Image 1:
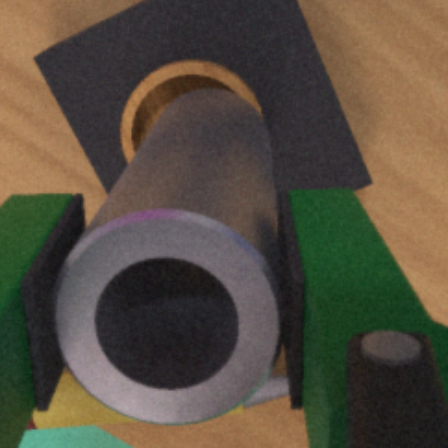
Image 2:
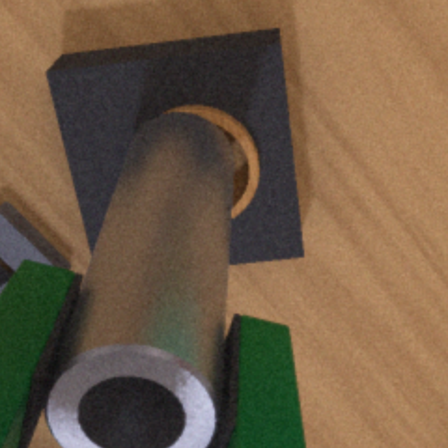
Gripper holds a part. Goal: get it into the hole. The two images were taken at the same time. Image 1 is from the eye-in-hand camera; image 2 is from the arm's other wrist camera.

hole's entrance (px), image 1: (192, 136)
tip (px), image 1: (210, 147)
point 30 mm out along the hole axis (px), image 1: (184, 174)
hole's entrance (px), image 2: (195, 171)
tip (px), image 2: (181, 161)
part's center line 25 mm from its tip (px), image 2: (172, 206)
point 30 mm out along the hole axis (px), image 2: (185, 221)
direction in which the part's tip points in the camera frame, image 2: [-0.01, -0.50, 0.86]
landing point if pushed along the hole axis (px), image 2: (182, 159)
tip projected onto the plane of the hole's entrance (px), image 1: (211, 145)
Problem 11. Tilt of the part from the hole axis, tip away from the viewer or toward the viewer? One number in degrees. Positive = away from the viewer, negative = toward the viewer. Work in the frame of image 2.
-3
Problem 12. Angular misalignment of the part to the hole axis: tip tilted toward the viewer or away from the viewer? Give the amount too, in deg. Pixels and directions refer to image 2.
toward, 3°
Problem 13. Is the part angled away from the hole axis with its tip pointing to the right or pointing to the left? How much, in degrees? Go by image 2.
left, 1°
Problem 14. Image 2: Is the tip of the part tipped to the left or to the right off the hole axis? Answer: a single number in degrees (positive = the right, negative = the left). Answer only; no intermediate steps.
-1
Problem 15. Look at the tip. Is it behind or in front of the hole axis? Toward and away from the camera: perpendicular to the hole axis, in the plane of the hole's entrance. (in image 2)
in front
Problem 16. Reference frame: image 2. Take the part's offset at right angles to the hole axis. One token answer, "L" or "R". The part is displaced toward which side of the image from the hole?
L
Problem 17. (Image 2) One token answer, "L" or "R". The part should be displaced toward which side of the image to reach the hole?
R
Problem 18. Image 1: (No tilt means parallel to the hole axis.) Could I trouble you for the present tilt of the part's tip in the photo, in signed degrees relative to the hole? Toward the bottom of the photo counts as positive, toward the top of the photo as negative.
+3°
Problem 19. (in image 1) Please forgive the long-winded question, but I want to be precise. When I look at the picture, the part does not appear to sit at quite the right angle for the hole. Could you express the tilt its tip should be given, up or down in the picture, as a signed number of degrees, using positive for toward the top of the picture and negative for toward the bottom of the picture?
+3°
